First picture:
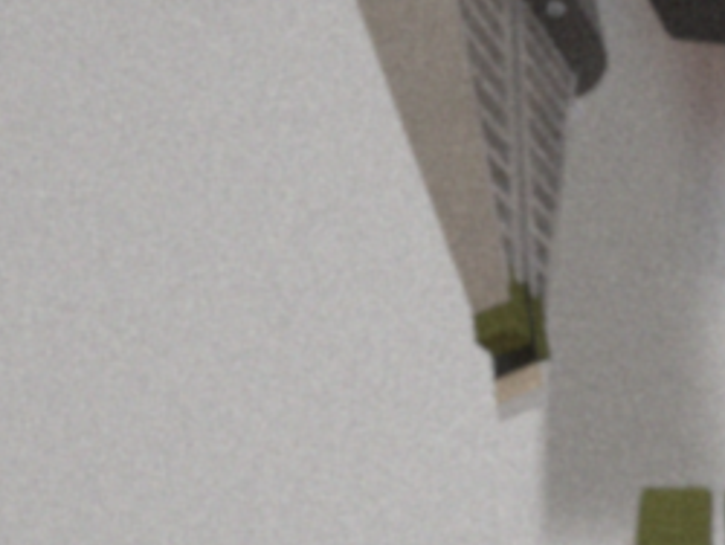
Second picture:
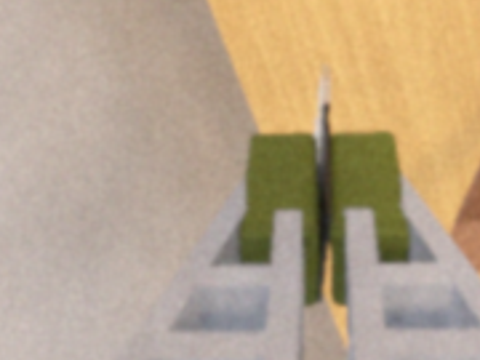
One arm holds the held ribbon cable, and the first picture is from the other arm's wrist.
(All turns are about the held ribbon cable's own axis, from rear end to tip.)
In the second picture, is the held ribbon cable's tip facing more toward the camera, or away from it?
Away
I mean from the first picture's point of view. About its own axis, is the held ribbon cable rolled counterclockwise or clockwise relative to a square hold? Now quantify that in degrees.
6° counterclockwise
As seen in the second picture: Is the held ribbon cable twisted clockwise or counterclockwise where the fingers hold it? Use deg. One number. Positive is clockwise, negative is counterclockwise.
6
